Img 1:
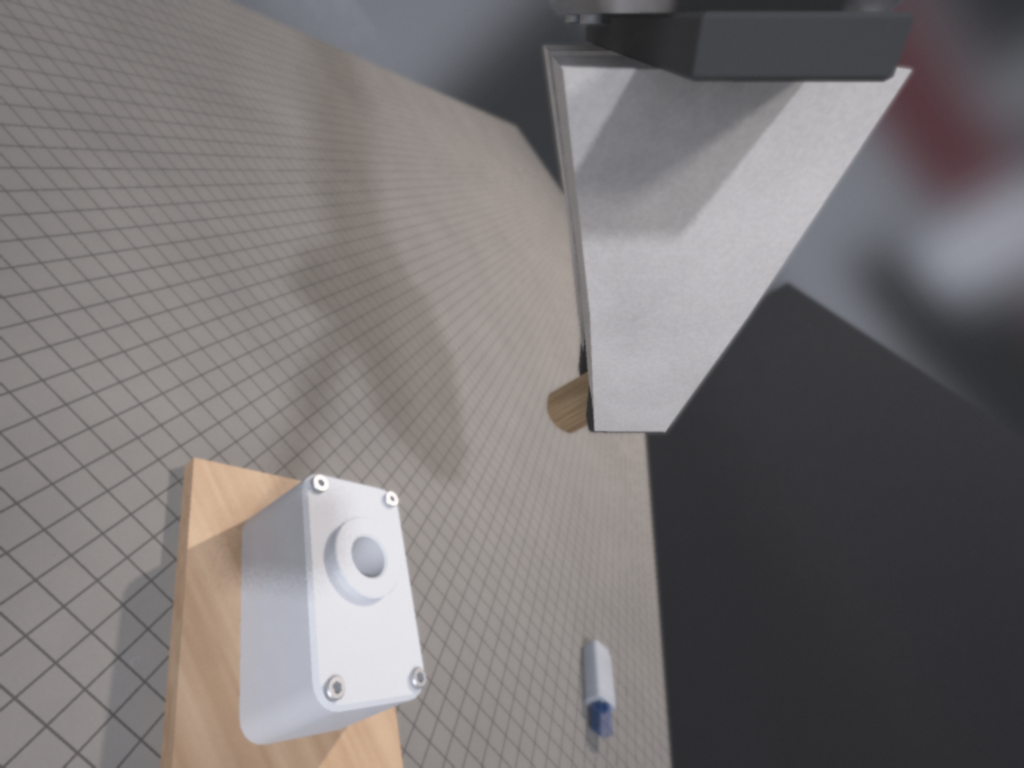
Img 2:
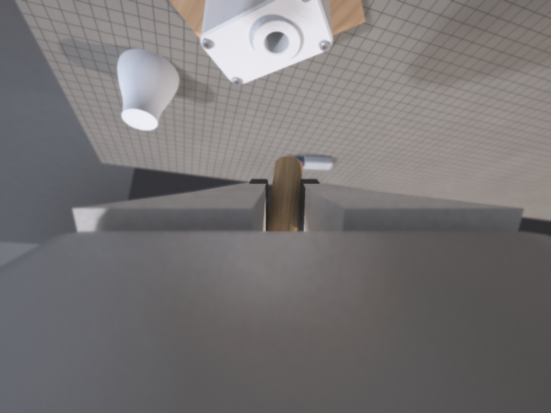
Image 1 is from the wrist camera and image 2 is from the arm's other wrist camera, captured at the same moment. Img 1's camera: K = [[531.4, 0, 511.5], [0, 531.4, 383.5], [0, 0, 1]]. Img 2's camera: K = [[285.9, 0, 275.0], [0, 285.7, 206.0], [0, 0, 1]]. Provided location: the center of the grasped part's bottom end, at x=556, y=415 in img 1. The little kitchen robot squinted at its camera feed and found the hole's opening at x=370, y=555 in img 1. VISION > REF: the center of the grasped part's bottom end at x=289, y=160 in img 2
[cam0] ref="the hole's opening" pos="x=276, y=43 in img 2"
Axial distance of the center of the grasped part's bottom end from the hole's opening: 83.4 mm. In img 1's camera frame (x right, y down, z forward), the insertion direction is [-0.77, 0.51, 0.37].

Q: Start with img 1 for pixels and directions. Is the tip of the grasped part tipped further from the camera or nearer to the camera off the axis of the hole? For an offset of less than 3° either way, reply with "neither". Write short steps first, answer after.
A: Tip at x=556, y=415
10 mm back along its center line: x=584, y=400
If it were straight, that would be at x=585, y=398
The difference has a component of 1.0 px nearer to the camera
At about 0.98 px/mm, that's 1.0 / 0.98 = 1.0 mm
Its back end leans asin(1.0 / 10) = 6° that way, so its tip points further from the camera
Answer: Further
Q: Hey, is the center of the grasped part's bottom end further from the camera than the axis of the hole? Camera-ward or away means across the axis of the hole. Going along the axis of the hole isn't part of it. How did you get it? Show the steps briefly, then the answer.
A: Img 1: tip at x=556, y=415, hole at x=370, y=555
Img 2: tip at x=289, y=160, hole at x=276, y=43
Let g be the gap along the axis, d the offset away from img 1's camera, and s the offset downward in img 1
s ≈ -7.6 mm
In img 1 it looks 62.0 mm out along the axis: 0.73 g + 0.68 d + 0.02 s = 62.0
In img 2 it looks 5.9 mm across the axis (right is positive): 0.82 d - 0.58 s = 5.9
Solving: g = 83.4 mm, d = 1.8 mm
Answer: Yes
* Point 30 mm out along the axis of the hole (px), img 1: x=433, y=518
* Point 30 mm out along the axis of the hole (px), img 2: x=276, y=82
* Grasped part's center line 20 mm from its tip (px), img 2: x=285, y=199
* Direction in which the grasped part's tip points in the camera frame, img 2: [0.11, -0.92, 0.38]
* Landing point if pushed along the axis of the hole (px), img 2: x=286, y=35
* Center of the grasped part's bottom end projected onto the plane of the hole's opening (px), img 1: x=362, y=534
